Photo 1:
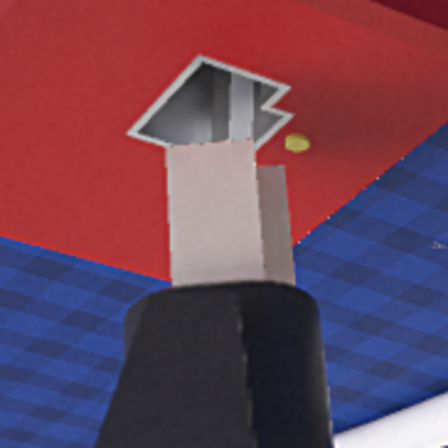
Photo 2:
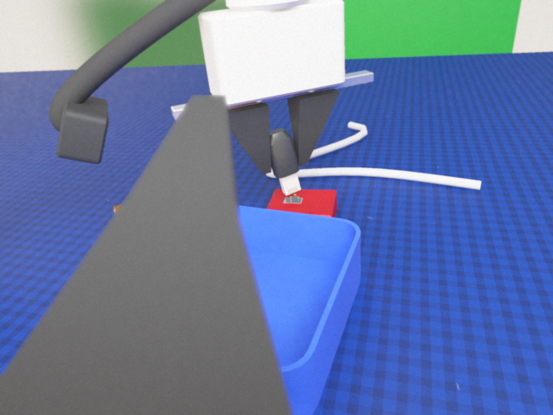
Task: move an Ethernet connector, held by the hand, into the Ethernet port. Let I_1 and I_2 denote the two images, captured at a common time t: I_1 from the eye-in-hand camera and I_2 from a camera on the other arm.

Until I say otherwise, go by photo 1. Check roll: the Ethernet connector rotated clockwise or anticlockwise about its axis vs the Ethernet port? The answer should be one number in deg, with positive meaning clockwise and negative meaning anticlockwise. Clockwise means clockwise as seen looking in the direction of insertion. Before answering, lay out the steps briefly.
Across its tip, its midline runs from (159, 193) to (271, 184)
Matched to the Ethernet port, that would run from (165, 173) to (264, 203)
So it's rolled about 32° anticlockwise
=> -32
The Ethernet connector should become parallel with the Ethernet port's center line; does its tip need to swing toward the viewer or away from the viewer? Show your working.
If it were straight, the Ethernet connector would be seen about 59° from end-on
It's seen about 51° from end-on
Its tail end leans 59 - 51 = 8° toward the viewer, so its tip points away from the viewer
=> toward
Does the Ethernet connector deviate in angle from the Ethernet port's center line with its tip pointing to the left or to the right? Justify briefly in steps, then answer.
Tip at (215, 188)
10 mm back along its center line: (222, 292)
If it were straight, that would be at (211, 302)
The difference has a component of 10.6 px to the right
At about 13.29 px/mm, that's 10.6 / 13.29 = 0.8 mm
Its tail end leans asin(0.8 / 10) = 5° that way, so its tip points to the left
=> left
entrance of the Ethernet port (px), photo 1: (206, 110)
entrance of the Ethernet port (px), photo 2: (293, 200)
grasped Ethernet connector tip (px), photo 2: (291, 191)
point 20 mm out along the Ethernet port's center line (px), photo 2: (291, 175)
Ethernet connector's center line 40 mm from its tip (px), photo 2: (277, 139)
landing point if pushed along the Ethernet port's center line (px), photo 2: (292, 199)
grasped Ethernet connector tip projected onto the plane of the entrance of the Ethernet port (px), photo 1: (218, 111)
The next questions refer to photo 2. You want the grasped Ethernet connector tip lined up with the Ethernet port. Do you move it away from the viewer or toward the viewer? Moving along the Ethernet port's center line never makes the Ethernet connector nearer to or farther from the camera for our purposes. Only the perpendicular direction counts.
toward
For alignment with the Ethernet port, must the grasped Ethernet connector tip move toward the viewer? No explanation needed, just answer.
yes
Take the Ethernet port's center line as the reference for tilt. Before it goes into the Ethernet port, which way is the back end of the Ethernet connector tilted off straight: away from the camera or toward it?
The back end is tilted 2° away from the camera.
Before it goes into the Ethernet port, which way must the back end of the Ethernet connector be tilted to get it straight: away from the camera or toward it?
The back end must be tilted 2° toward the camera.
